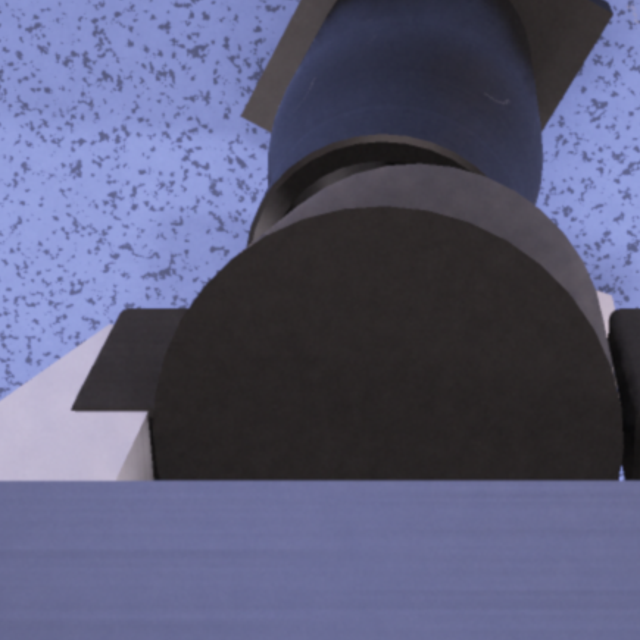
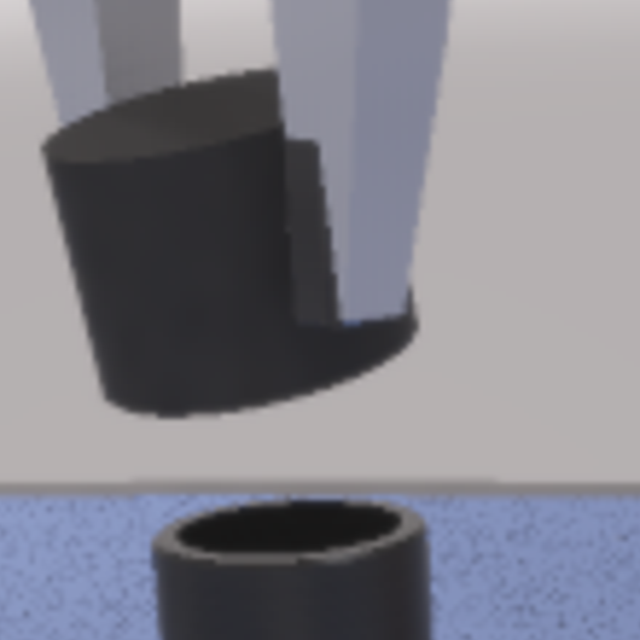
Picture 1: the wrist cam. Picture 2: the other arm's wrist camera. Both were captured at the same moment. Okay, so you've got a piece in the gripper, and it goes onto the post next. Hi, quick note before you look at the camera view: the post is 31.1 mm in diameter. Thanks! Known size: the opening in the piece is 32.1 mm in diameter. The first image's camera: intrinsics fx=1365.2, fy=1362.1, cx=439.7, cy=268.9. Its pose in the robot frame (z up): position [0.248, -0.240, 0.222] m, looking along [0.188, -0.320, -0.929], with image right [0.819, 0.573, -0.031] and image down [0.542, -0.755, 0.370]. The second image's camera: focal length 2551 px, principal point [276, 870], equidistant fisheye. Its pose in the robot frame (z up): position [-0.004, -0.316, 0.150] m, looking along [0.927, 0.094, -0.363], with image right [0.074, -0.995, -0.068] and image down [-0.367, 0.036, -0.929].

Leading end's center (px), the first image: [418, 348]
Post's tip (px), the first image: [385, 272]
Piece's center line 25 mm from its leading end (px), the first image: [390, 424]
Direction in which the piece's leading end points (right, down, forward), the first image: [0.07, -0.19, 0.98]
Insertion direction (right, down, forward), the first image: [0.03, -0.37, 0.93]
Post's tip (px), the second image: [289, 527]
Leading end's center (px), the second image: [260, 357]
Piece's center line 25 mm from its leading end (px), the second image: [211, 144]
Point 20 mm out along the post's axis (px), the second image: [276, 351]
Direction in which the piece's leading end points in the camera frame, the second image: [0.21, 0.85, 0.48]
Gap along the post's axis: 1.87 cm
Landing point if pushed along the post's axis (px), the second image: [271, 520]
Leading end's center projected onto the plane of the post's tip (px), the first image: [426, 276]

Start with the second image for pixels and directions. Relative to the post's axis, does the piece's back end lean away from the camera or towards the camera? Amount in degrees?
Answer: Towards, 8 degrees

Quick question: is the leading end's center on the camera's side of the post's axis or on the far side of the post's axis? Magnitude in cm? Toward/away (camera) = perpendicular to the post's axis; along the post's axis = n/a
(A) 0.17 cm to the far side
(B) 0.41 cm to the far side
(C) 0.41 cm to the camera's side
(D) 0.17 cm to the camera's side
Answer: B

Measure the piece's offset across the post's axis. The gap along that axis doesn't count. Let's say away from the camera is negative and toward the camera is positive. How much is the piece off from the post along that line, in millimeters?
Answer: -4.1 mm

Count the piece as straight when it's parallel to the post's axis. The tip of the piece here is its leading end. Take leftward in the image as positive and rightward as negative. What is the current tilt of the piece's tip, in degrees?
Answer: -8°

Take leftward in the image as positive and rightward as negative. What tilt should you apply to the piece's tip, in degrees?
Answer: 8°

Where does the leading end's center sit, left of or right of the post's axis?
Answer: Left

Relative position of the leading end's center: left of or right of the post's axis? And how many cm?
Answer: Left, 0.19 cm

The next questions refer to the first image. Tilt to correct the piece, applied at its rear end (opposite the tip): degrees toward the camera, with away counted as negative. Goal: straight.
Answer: -11°

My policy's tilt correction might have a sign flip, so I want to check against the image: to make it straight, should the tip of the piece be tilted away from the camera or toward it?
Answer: The tip should be tilted toward the camera.

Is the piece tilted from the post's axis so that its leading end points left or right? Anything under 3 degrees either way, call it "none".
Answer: Right
